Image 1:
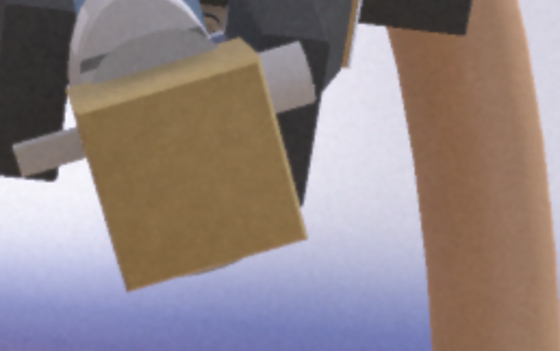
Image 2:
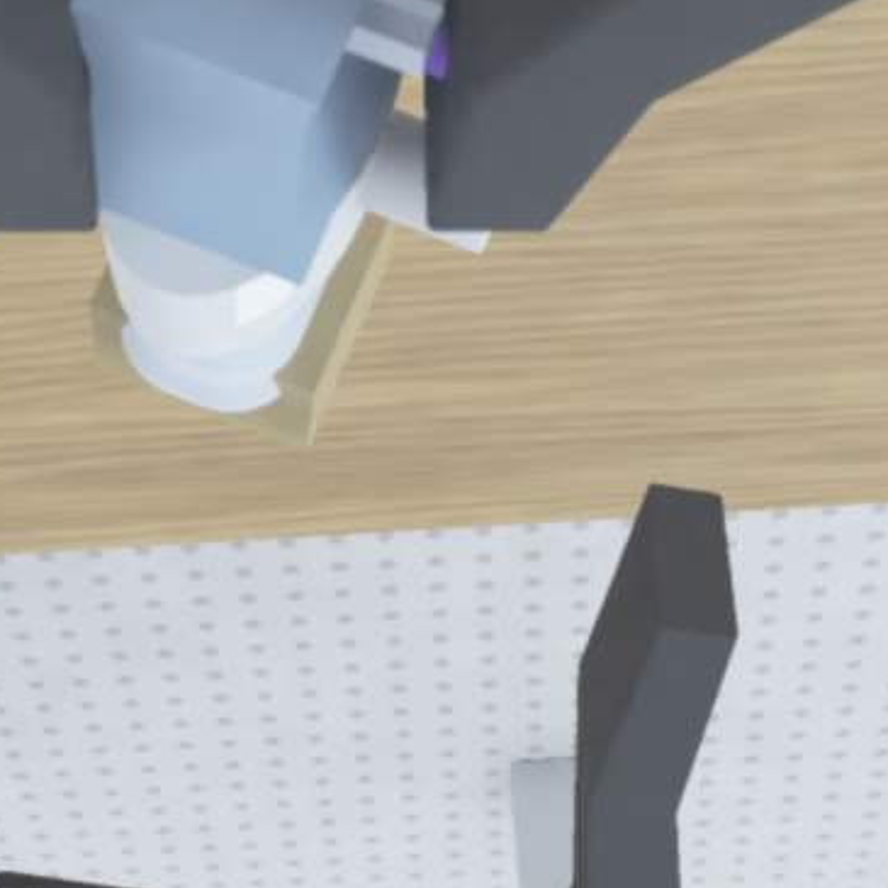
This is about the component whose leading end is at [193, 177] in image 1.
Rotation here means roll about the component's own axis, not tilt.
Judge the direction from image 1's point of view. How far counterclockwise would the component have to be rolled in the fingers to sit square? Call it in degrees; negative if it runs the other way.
-22.8
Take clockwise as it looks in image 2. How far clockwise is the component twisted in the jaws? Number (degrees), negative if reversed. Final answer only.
22.8
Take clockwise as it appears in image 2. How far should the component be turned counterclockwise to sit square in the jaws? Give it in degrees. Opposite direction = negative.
22.8
